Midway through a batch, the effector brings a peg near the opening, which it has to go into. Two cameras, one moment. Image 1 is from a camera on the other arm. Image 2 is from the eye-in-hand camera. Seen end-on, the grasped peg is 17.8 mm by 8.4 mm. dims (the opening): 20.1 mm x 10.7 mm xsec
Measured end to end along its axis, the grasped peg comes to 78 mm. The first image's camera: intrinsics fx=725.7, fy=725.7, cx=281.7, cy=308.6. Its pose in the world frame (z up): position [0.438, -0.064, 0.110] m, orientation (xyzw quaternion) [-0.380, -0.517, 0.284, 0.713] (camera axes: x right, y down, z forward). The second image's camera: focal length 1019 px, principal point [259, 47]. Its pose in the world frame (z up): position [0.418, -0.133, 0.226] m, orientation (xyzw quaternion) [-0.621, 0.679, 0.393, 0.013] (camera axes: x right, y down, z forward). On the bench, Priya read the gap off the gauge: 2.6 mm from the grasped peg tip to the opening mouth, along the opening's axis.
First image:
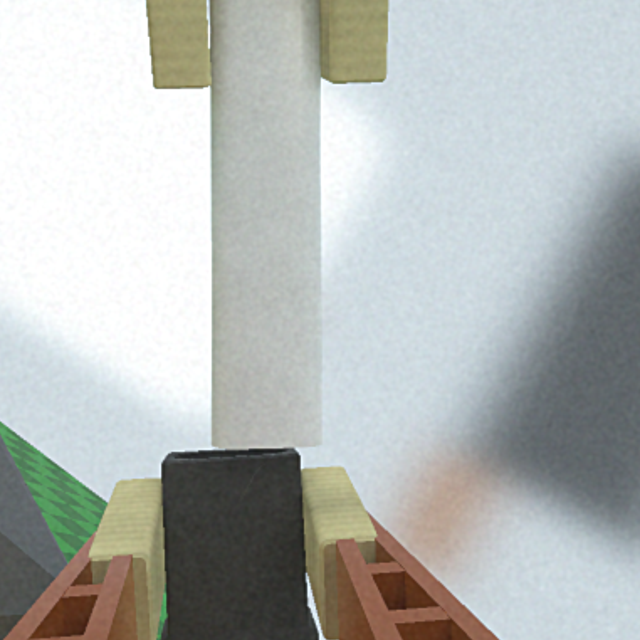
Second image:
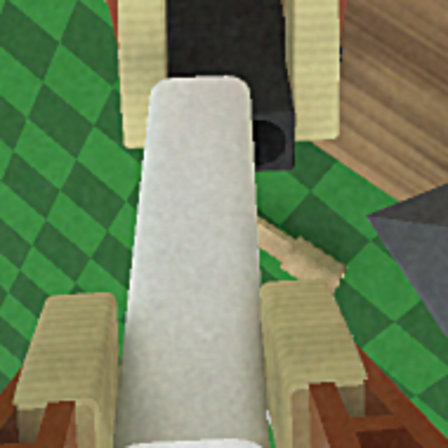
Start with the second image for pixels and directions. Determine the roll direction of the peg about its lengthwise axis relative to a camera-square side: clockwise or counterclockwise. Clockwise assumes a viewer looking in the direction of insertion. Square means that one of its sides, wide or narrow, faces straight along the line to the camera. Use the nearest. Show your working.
Across its tip, its midline runs from [150, 99] to [249, 95]
Square to the camera, that would run from [150, 96] to [249, 98]
So it's rolled about 5° counterclockwise
Answer: counterclockwise
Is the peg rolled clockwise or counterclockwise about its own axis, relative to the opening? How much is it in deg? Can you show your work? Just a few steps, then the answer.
Across its tip, its midline runs from [150, 99] to [249, 95]
Matched to the opening, that would run from [150, 98] to [249, 96]
So it's rolled about 2° counterclockwise
Answer: 2° counterclockwise
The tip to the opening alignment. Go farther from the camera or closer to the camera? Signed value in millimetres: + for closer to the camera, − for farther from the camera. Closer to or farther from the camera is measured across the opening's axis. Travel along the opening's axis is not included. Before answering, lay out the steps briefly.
The second image: tip at [200, 97], opening at [233, 145]
The first image: tip at [267, 443], opening at [230, 452]
Let g be the gap along the axis, d the offset away from the second image's camera, and s the offset to the right in the second image
s ≈ -5.3 mm
In the second image it looks -8.9 mm out along the axis: 0.61 g + 0.79 d + 0.02 s = -8.9
In the first image it looks 1.0 mm out along the axis: 0.99 g + 0.12 d = 1.0
Solving: g = 2.6 mm, d = -13.1 mm
Answer: -13.1
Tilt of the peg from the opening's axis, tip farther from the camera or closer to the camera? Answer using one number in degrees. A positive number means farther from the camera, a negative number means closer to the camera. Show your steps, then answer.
Tip at [200, 97]
50 mm back along its center line: [194, 292]
If it were straight, that would be at [210, 307]
The difference has a component of 15.8 px closer to the camera
At about 5.26 px/mm, that's 15.8 / 5.26 = 3.0 mm
Its rear end leans asin(3.0 / 50) = 3° that way, so its tip points farther from the camera
Answer: 3
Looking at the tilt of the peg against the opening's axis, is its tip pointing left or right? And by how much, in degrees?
2° right
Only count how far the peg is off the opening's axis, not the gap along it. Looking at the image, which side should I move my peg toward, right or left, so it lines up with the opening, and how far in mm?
Right, 5.3 mm
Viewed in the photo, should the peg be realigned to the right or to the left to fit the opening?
Right
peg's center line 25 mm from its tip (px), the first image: [266, 286]
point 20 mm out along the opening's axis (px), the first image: [225, 339]
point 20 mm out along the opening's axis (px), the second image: [239, 217]
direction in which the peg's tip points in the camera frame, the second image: [-0.04, -0.48, 0.88]
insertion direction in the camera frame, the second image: [-0.08, -0.53, 0.84]
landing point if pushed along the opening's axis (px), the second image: [199, 89]
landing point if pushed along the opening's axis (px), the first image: [268, 460]
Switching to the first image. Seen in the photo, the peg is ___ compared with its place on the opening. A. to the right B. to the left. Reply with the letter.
A
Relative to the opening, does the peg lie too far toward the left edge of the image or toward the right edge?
It lies too far toward the right edge.
